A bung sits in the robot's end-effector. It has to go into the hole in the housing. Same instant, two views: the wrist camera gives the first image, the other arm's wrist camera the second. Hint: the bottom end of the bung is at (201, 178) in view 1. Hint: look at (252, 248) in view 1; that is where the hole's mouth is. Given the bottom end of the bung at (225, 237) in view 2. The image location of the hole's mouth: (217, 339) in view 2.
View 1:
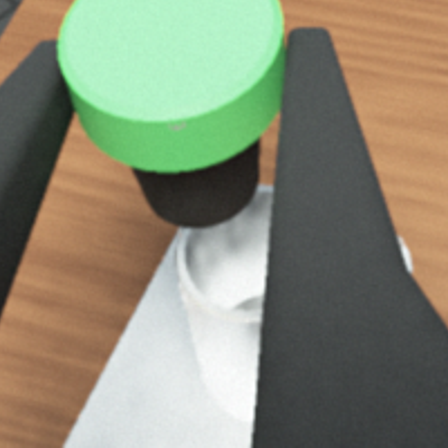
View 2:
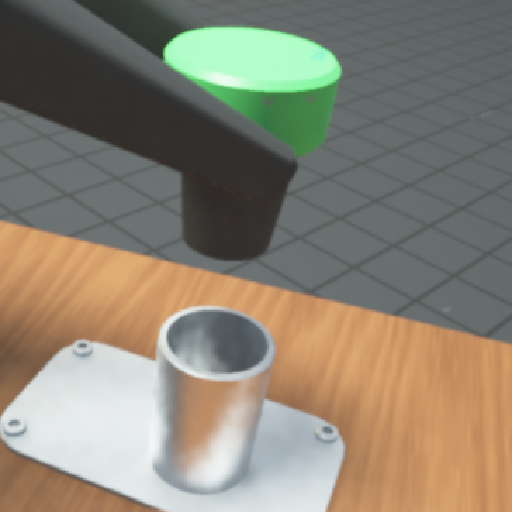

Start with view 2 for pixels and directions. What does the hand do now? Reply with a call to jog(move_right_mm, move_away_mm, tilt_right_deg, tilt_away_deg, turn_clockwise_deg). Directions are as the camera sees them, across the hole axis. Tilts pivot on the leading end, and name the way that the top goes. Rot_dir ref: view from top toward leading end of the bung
jog(1.4, -5.0, 0, 0, 0)
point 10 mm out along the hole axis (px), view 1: (245, 211)
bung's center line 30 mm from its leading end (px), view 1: (171, 34)
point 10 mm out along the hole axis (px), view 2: (223, 297)
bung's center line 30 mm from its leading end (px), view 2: (251, 64)
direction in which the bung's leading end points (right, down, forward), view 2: [-0.07, 0.74, 0.67]
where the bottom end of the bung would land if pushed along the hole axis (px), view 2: (212, 324)
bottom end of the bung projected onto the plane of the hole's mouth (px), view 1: (217, 254)
